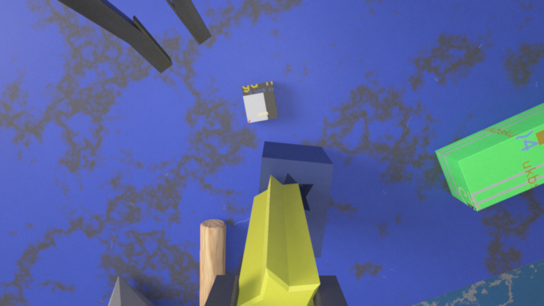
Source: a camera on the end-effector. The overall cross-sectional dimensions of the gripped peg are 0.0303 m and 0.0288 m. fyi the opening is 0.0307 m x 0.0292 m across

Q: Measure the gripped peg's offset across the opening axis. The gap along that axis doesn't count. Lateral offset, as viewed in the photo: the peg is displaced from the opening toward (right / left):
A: Left

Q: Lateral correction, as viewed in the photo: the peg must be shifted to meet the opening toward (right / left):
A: Right

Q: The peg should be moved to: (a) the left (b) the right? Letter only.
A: b

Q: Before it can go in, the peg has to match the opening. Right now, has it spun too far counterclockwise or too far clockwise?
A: counterclockwise

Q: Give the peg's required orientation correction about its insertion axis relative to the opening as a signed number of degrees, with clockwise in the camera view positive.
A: 6°
